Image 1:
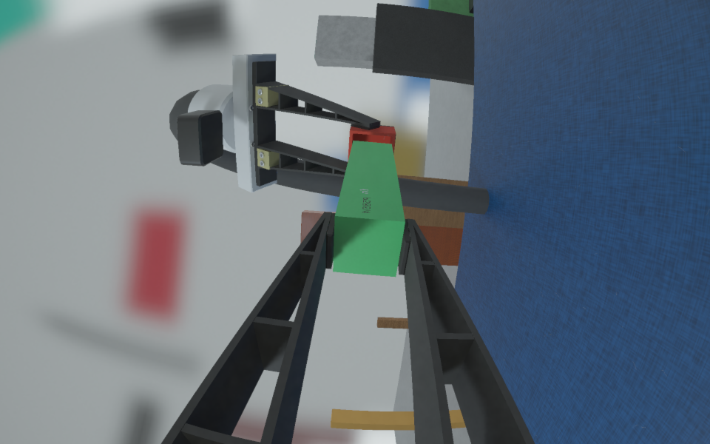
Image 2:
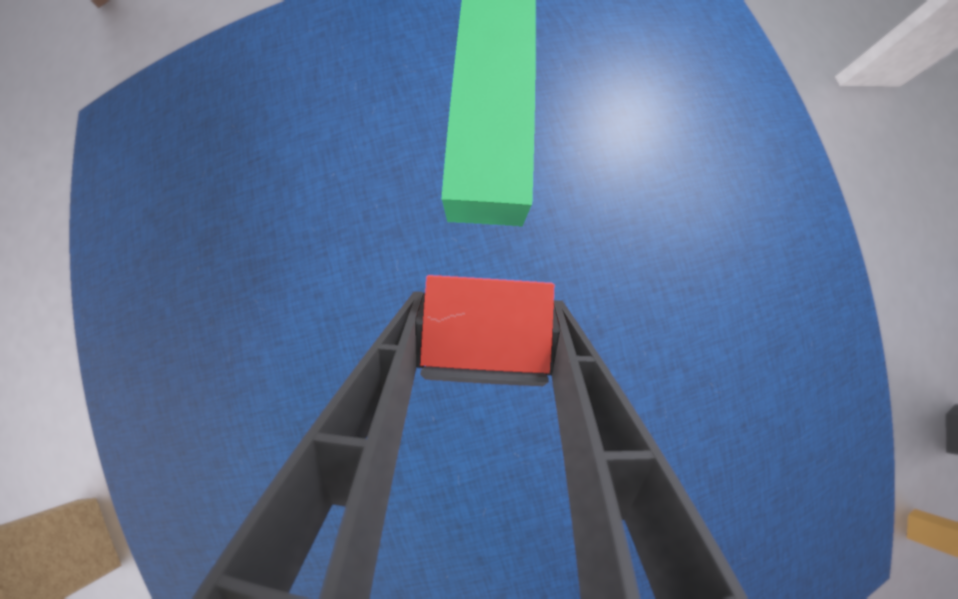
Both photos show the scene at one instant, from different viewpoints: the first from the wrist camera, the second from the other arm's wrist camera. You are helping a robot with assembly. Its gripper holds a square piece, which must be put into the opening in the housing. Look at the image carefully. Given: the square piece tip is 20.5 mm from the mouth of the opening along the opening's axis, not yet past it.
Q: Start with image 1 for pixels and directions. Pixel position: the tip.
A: (370, 160)
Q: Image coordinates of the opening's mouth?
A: (371, 153)
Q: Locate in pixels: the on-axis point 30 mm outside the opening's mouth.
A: (370, 168)
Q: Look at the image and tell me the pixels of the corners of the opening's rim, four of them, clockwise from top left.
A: (352, 133), (392, 136), (388, 173), (350, 170)
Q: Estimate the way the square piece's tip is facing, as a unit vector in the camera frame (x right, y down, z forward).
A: [0.06, -0.48, 0.87]
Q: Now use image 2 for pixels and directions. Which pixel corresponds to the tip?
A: (485, 213)
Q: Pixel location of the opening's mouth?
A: (488, 286)
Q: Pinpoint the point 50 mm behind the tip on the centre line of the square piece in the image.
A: (494, 67)
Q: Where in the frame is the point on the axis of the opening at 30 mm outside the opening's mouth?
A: (494, 182)
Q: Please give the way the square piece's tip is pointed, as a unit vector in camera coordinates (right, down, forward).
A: [-0.06, 0.99, -0.08]
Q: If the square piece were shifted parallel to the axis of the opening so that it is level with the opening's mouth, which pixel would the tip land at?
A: (481, 285)
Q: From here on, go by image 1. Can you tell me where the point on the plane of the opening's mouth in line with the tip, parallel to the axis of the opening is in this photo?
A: (371, 150)
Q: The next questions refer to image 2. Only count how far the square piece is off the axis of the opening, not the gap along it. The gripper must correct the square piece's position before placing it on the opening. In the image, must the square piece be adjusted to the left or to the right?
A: To the right
